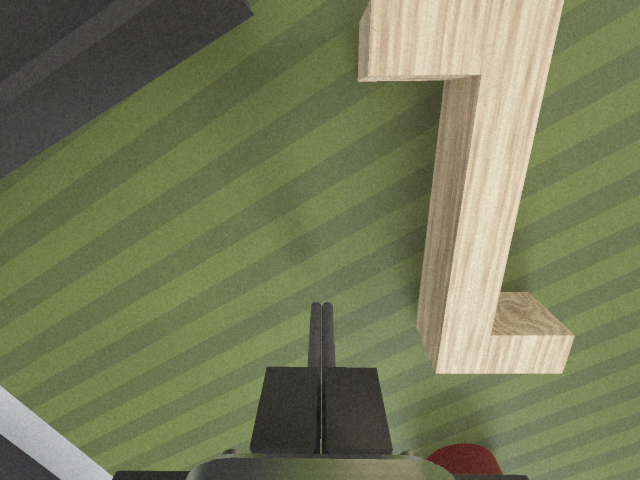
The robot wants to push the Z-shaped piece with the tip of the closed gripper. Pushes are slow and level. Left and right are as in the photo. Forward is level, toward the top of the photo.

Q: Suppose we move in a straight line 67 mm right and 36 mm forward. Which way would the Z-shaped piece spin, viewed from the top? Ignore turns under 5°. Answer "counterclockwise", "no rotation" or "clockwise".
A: counterclockwise

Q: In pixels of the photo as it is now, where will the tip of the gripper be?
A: [503, 235]

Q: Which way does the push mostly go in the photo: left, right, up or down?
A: right

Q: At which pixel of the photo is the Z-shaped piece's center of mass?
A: [467, 210]

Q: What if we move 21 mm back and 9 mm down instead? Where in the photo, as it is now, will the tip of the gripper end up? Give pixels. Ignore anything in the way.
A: [321, 342]

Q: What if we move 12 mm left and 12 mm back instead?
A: [294, 338]

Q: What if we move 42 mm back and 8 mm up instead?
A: [321, 407]
